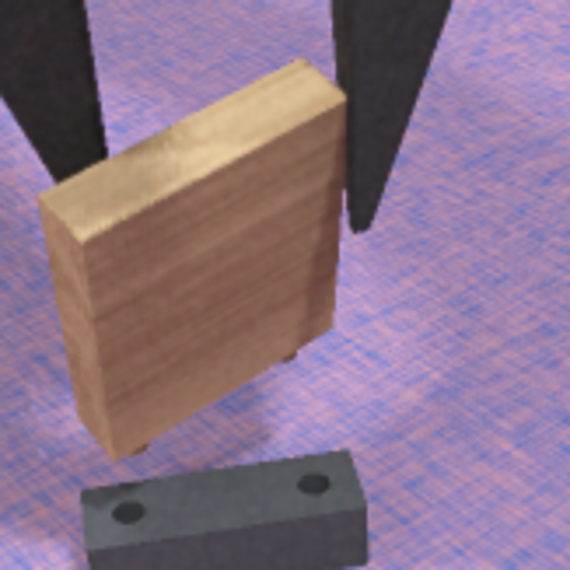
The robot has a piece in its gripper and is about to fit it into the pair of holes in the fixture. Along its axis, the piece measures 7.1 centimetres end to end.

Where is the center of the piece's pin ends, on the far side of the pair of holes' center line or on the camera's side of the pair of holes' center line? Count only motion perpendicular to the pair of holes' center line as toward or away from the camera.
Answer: far side
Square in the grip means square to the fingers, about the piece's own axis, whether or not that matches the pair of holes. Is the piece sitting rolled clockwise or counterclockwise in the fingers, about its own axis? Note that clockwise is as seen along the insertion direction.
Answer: counterclockwise
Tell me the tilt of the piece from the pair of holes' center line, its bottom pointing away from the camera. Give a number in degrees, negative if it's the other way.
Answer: +17
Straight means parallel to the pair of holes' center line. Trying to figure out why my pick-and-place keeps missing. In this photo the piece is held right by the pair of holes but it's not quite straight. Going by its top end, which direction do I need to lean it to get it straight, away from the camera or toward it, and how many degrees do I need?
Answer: Away from the camera, 17°
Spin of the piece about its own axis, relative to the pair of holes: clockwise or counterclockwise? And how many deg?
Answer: counterclockwise, 28°
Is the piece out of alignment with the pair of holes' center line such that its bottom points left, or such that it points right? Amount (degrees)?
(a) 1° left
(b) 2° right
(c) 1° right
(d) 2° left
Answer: d
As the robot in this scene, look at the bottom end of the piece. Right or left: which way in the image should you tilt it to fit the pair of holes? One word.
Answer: right
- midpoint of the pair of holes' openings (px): (222, 498)
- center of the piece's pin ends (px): (210, 397)
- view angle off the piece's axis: 36°
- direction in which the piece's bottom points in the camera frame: [-0.01, 0.57, 0.82]
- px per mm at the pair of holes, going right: 4.9
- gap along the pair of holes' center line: 1.43 cm
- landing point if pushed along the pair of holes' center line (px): (215, 450)
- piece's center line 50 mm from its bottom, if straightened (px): (186, 181)
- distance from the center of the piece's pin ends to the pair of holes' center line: 1.52 cm
